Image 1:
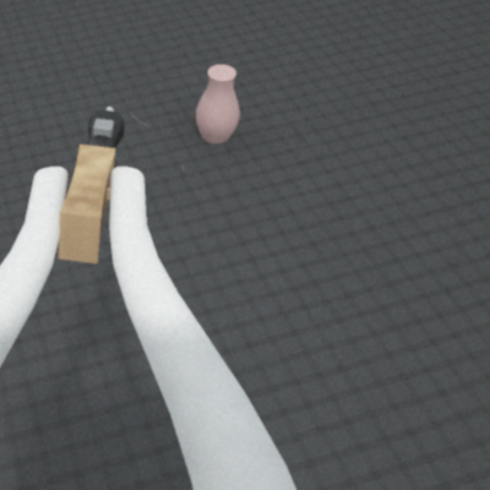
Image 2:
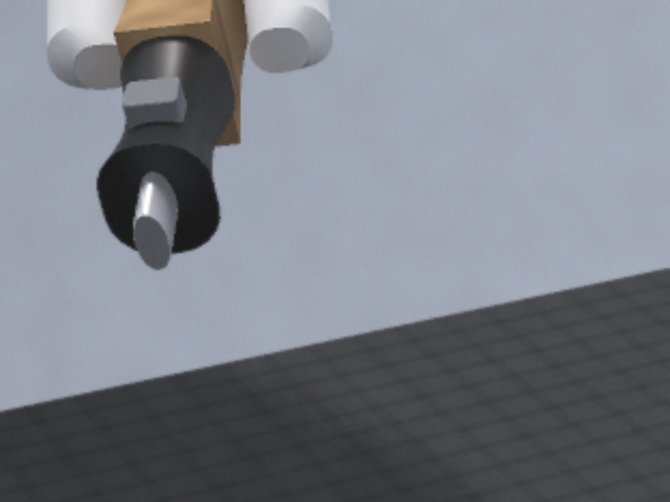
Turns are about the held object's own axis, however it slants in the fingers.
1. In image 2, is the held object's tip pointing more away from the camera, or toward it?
Toward
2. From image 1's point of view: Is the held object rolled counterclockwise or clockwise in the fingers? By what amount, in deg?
Clockwise, 4°
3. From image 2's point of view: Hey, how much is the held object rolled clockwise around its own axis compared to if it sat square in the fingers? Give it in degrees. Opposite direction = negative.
-4
